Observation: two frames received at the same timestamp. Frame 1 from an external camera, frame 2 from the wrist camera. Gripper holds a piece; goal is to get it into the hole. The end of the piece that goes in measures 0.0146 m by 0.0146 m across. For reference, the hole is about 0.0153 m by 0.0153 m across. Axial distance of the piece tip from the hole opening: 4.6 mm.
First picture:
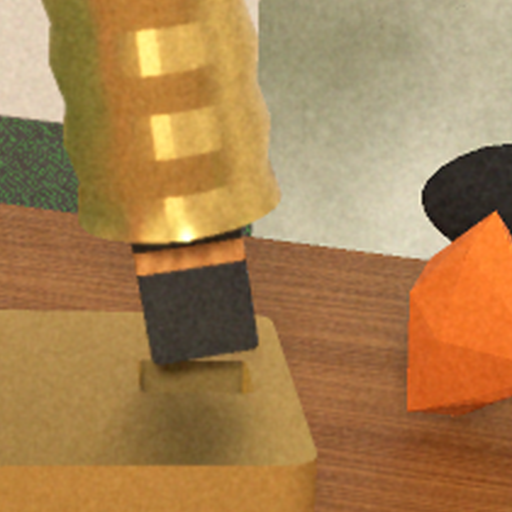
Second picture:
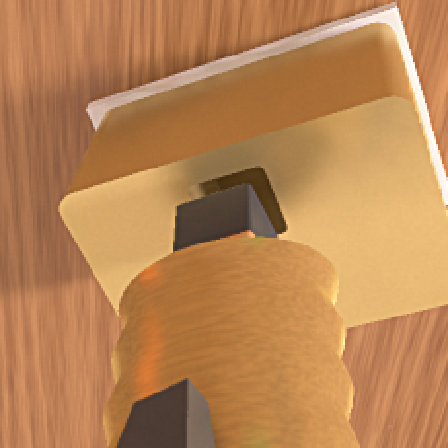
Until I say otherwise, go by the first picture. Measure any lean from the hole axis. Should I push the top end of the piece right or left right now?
Right
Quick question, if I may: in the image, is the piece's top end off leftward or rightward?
It is off 10° leftward.
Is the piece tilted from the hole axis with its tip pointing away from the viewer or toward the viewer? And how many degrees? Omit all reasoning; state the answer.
Away, 2°
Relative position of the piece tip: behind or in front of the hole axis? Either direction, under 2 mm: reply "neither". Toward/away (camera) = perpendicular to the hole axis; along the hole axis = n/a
neither
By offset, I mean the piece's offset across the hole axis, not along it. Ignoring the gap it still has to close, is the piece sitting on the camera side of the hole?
No
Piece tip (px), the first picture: (203, 342)
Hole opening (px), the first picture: (194, 376)
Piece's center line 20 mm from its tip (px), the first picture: (180, 203)
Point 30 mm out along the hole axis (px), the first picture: (199, 164)
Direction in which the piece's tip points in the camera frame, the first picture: [0.09, 0.93, 0.36]
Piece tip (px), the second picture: (227, 220)
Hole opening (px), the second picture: (238, 209)
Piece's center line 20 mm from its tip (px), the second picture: (227, 301)
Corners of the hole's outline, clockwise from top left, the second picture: (185, 187), (262, 164), (289, 231), (215, 251)
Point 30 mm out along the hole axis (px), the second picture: (224, 311)
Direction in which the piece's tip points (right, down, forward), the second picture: [-0.02, -0.65, 0.76]
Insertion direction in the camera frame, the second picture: [0.06, -0.52, 0.85]
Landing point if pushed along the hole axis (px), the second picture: (229, 206)
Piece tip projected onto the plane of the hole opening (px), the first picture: (202, 373)
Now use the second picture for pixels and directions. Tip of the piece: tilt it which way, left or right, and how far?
6° to the right
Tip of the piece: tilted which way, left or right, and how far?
6° to the left
